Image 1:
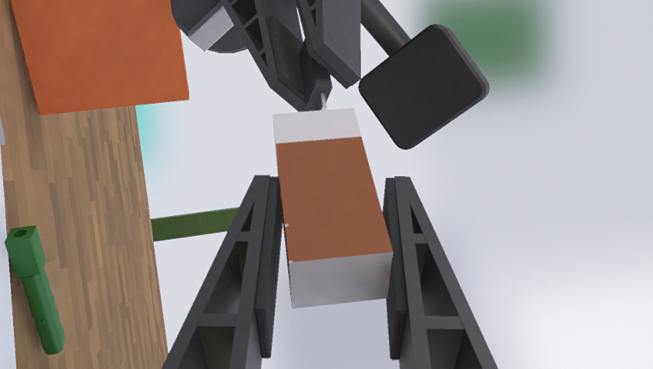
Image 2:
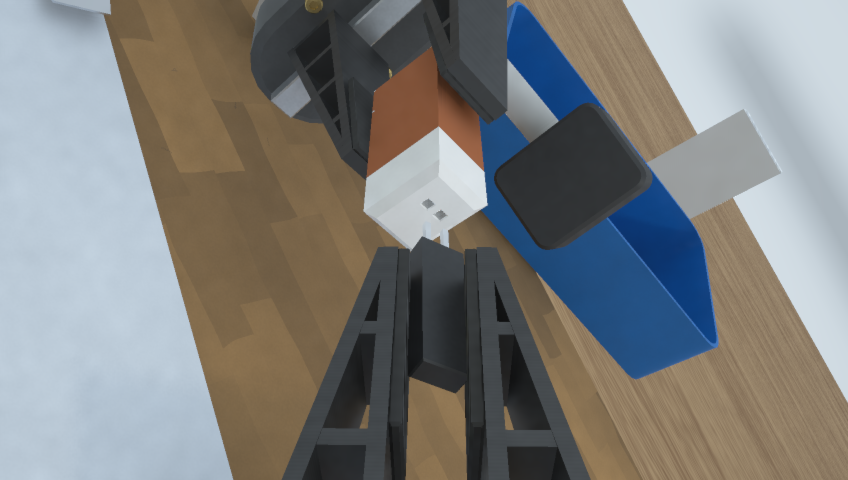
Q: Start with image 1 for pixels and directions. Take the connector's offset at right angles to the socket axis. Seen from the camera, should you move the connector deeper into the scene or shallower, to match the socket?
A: Shallower

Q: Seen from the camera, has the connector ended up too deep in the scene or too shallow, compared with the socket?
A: Too deep

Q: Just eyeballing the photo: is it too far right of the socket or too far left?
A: It's too far right.

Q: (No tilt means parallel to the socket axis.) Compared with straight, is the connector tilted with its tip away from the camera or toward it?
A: It's tilted with its tip toward the camera.

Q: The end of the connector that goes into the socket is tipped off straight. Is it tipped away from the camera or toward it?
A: toward
